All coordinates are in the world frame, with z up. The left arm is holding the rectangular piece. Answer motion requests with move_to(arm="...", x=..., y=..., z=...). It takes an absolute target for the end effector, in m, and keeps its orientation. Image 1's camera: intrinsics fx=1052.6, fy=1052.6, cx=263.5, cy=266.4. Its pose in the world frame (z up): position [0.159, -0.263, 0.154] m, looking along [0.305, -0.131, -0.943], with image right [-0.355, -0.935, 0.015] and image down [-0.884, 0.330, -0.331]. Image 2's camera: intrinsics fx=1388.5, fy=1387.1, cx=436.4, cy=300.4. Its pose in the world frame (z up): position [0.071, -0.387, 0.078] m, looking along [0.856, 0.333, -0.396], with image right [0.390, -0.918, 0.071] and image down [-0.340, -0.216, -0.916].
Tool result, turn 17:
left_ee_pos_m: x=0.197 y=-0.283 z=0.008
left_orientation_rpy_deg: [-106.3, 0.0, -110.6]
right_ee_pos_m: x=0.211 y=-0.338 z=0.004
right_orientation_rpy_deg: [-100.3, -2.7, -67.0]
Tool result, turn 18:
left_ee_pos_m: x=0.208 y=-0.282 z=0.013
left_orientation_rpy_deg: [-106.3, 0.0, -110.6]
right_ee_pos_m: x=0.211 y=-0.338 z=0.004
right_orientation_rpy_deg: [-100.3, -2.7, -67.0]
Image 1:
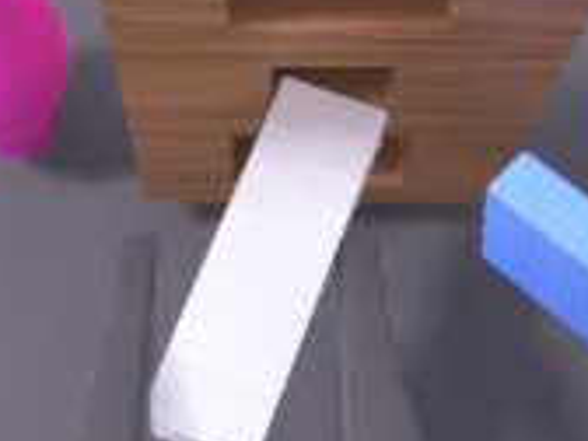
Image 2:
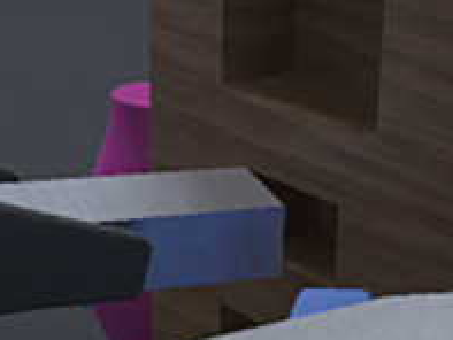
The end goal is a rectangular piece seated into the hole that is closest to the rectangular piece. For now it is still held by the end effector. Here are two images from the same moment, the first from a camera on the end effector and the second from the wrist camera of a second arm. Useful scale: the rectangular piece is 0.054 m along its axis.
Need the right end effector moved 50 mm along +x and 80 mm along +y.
move_to(arm="right", x=0.261, y=-0.258, z=0.004)
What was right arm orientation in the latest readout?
[-100.3, -2.7, -67.0]
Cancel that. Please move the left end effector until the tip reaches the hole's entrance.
move_to(arm="left", x=0.213, y=-0.284, z=0.011)
